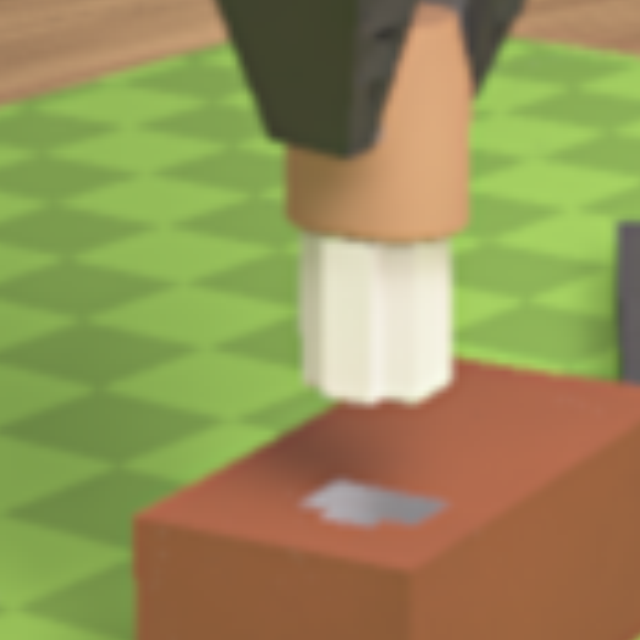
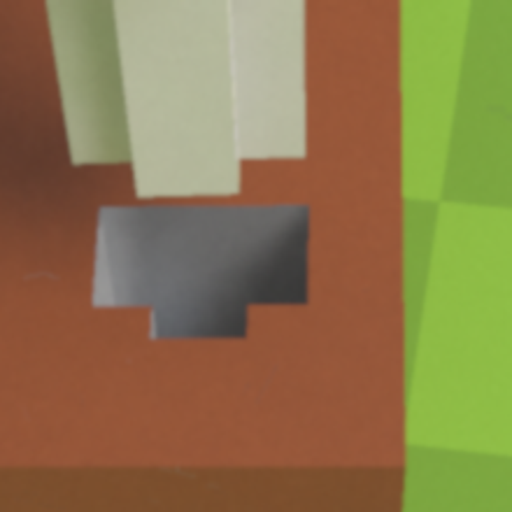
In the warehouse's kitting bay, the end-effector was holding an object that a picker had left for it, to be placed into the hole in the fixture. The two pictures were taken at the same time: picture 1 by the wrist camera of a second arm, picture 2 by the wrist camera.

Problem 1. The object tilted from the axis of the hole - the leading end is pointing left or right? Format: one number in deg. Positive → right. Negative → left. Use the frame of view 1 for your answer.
0
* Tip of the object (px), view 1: (375, 384)
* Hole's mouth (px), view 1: (375, 503)
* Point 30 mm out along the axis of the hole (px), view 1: (376, 185)
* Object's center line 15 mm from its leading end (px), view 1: (376, 224)
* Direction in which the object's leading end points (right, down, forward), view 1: [0.01, 0.93, 0.37]
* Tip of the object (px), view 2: (189, 112)
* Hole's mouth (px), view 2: (202, 255)
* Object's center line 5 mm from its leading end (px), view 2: (183, 40)
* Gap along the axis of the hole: 11.4 mm
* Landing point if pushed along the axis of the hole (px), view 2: (201, 254)
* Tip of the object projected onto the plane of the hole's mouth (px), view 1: (375, 503)
